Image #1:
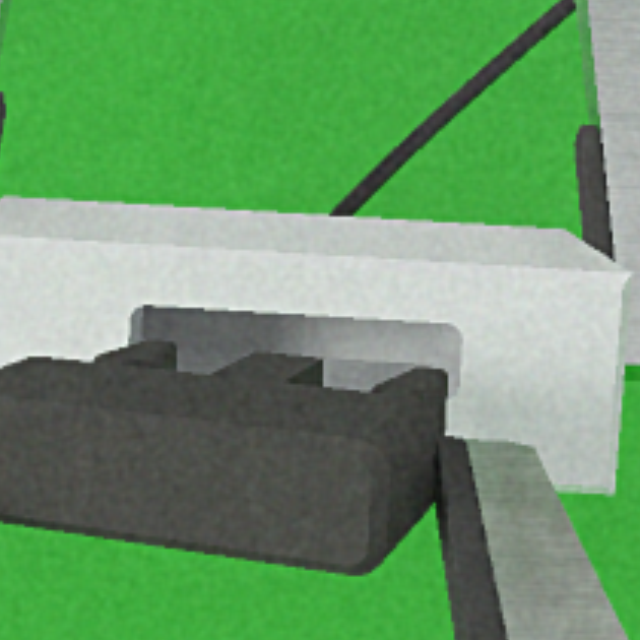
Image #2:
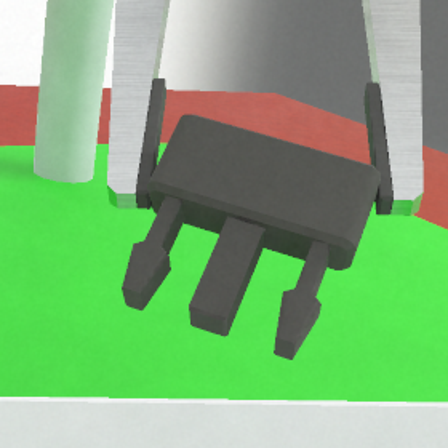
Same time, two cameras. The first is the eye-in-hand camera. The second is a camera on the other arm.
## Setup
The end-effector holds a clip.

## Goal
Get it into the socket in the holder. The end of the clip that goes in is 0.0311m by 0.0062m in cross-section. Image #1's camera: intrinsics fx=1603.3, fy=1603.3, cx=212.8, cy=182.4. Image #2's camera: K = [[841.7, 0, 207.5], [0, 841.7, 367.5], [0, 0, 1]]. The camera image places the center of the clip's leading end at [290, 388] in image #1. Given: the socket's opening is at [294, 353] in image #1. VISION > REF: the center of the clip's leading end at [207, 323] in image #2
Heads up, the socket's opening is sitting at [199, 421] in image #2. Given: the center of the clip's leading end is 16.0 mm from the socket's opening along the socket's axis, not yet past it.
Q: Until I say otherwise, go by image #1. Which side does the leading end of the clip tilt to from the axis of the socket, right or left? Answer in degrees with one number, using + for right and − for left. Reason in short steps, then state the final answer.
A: Leading end at [290, 388]
30 mm back along its center line: [158, 467]
If it were straight, that would be at [295, 482]
The difference has a component of 138.2 px left
At about 14.27 px/mm, that's 138.2 / 14.27 = 9.7 mm
Its rear end leans asin(9.7 / 30) = 19° that way, so its leading end points right
Answer: 19
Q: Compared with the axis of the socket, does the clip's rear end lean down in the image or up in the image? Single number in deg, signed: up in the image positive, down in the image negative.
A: 1
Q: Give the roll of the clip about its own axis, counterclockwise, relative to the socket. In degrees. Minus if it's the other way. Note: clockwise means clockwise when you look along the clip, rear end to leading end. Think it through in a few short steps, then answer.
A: Across its leading end, its midline runs from [289, 422] to [291, 353]
Matched to the socket, that would run from [288, 422] to [292, 353]
So it's rolled about 1° counterclockwise
Answer: 1
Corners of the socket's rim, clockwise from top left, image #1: [130, 304], [463, 324], [458, 402], [126, 381]
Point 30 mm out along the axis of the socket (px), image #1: [300, 427]
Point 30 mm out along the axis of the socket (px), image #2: [206, 246]
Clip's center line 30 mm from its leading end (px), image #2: [271, 172]
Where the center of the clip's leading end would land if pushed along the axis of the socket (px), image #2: [203, 421]
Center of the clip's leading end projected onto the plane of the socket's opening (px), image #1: [288, 352]
